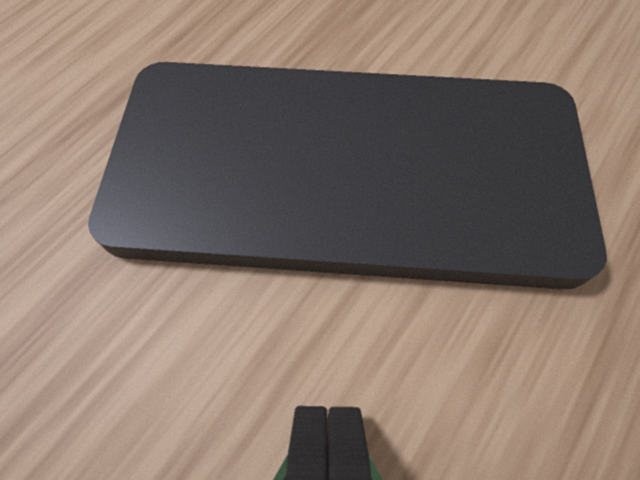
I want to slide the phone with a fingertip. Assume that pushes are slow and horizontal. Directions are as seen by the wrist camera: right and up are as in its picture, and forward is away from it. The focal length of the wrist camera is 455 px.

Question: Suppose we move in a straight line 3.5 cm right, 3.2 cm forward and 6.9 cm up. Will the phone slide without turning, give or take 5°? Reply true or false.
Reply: false

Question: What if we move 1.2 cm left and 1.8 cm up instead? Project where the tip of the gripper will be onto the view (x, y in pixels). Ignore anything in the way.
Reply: (276, 348)
